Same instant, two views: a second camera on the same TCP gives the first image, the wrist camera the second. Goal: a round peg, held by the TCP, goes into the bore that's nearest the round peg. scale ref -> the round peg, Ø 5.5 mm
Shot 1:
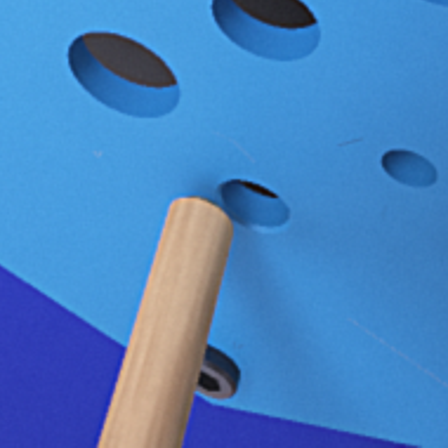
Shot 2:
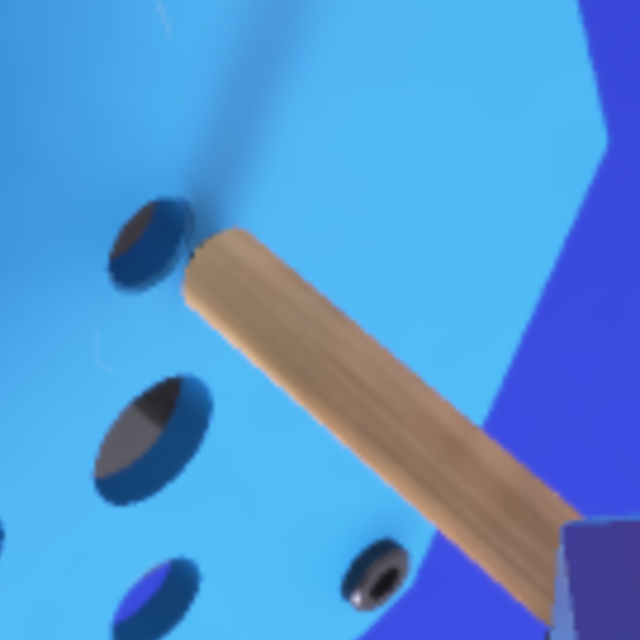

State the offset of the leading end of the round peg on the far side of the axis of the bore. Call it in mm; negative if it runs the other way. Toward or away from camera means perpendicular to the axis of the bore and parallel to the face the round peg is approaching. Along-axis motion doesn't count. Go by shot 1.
1.4
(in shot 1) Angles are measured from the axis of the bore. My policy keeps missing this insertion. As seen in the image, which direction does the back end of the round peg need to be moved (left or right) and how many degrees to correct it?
Left, 2 degrees
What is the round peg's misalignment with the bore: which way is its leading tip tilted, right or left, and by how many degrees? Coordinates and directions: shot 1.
Left, 2 degrees
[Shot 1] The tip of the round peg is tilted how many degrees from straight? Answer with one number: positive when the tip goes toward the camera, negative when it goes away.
-2°
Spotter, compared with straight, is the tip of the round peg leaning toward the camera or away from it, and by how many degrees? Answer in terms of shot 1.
Away from the camera, 2°
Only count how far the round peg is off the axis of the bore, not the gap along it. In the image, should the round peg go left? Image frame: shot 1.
No
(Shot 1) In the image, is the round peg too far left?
Yes
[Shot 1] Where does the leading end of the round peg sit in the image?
[203, 211]
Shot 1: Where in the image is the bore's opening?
[253, 206]
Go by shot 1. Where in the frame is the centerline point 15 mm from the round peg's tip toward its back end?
[154, 392]
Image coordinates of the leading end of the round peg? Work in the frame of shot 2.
[210, 261]
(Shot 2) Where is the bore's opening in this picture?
[151, 245]
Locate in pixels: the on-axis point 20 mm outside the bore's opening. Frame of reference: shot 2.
[386, 437]
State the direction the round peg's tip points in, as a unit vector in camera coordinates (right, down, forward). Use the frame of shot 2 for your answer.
[-0.59, -0.63, 0.50]
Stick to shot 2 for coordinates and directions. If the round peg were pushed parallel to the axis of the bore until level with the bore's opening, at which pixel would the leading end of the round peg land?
[195, 248]
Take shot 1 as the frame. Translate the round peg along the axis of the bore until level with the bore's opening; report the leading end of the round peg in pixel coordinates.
[208, 197]
